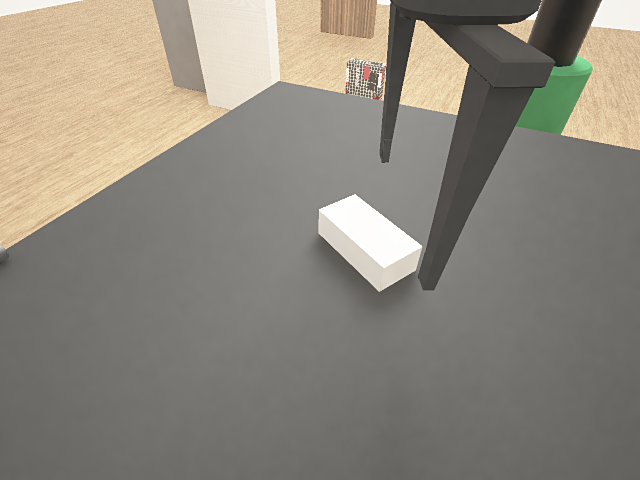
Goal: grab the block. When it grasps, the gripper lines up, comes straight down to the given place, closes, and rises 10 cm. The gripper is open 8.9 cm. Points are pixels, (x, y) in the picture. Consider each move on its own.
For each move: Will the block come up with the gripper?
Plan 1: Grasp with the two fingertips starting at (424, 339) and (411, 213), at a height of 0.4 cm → No
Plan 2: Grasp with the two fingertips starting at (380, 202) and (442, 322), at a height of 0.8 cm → No
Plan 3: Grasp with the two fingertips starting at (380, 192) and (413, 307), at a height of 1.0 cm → No
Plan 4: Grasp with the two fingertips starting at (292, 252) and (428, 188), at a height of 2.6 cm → No
